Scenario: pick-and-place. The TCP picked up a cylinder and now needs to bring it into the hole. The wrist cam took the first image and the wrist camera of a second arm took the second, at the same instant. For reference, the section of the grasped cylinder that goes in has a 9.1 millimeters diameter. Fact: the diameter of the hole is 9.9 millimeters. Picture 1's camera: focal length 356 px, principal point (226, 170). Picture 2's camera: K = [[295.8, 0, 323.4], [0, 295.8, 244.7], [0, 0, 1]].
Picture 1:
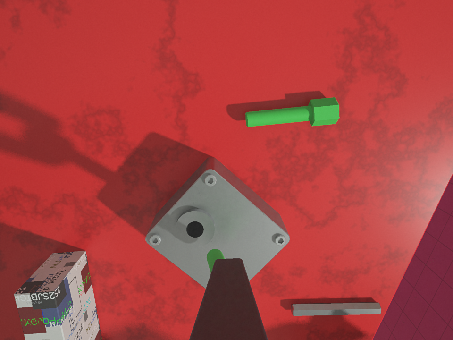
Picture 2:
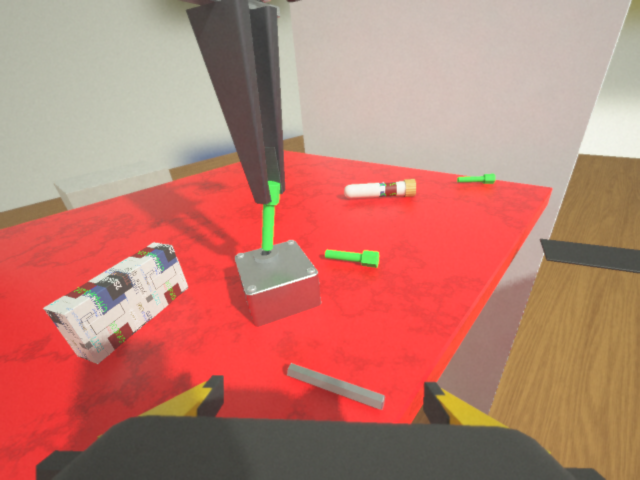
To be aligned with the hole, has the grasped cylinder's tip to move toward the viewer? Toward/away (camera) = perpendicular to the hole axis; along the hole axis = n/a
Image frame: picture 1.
Yes
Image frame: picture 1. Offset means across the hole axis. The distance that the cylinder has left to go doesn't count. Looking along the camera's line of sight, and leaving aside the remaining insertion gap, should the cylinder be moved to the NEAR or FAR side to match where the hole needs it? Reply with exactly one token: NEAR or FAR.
NEAR
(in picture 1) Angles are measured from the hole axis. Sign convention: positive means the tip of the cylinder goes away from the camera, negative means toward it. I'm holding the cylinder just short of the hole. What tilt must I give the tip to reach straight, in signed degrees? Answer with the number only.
-10
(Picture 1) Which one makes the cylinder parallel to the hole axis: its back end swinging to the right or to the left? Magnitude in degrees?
Left, 6 degrees
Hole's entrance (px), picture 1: (195, 229)
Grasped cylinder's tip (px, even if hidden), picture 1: (214, 256)
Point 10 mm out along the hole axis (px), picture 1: (193, 237)
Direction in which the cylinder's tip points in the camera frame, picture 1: [-0.15, -0.08, 0.99]
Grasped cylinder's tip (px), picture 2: (267, 248)
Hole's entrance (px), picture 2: (265, 252)
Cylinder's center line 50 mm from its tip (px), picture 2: (269, 189)
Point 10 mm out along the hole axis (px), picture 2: (263, 243)
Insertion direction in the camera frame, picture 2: [0.08, 0.86, 0.50]
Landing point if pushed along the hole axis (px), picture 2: (269, 260)
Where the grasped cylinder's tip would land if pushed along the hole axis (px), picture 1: (215, 246)
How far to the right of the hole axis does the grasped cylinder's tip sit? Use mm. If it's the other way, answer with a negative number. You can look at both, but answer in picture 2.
1.8
